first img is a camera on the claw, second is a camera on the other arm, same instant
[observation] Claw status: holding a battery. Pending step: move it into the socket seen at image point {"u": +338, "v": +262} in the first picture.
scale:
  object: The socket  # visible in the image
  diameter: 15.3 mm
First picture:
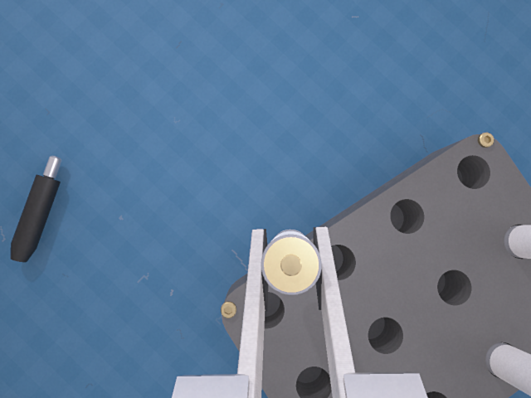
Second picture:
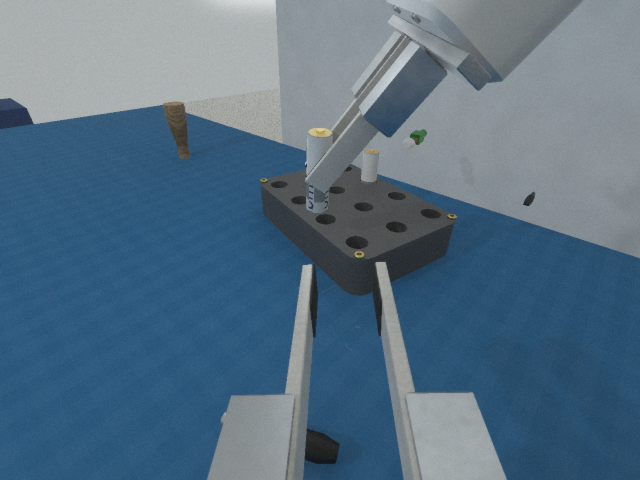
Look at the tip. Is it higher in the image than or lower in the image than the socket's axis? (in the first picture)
Higher
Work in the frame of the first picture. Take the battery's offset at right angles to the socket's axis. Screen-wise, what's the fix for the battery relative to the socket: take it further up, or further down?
Take it further down on the screen.
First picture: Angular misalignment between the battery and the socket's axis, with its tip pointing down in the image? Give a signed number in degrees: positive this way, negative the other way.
-1.5
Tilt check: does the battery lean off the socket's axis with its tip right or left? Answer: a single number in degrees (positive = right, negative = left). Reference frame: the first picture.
6.2
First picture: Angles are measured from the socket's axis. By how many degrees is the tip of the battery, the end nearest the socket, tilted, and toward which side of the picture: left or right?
6.2° to the right
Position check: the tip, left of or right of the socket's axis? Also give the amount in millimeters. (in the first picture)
23 mm left
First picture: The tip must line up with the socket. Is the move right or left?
Right
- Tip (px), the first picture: [290, 248]
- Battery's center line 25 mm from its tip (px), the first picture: [290, 255]
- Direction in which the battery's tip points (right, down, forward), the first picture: [0.06, 0.06, 1.00]
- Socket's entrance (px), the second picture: [325, 219]
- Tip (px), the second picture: [317, 207]
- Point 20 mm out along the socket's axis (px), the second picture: [326, 194]
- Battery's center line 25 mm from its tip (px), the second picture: [318, 172]
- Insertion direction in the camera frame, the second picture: [-0.02, 0.84, 0.55]
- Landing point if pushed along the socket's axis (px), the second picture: [316, 236]
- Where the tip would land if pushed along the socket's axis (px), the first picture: [284, 246]
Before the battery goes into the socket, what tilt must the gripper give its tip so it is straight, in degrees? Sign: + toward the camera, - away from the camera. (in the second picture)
+6.2°
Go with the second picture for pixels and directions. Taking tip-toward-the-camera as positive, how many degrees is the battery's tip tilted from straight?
-6.2 degrees
